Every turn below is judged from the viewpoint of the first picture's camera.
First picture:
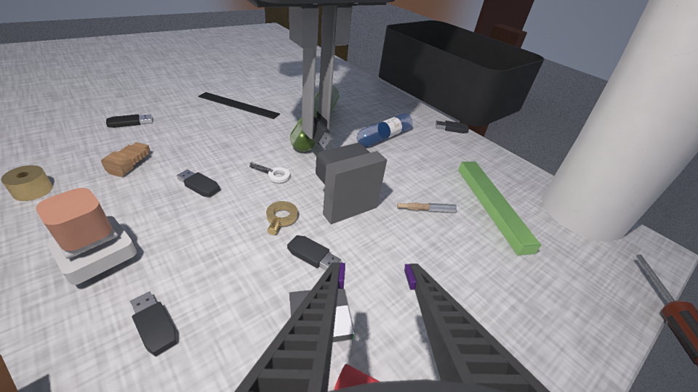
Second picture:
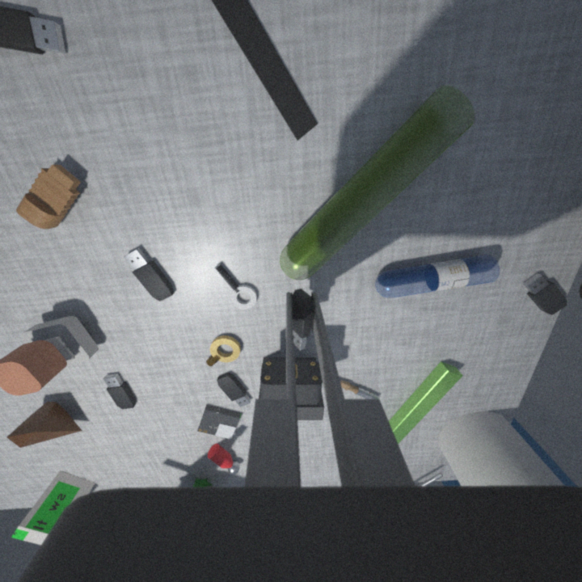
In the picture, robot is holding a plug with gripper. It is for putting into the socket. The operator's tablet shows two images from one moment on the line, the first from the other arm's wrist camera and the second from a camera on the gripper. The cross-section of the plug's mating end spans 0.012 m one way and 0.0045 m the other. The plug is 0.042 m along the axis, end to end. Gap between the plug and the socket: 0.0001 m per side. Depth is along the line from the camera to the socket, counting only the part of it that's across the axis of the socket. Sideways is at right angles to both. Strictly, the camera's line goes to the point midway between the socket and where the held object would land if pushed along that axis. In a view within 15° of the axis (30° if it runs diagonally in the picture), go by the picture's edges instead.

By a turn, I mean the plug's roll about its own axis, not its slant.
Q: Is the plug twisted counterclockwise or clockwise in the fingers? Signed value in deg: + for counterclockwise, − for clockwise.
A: -29
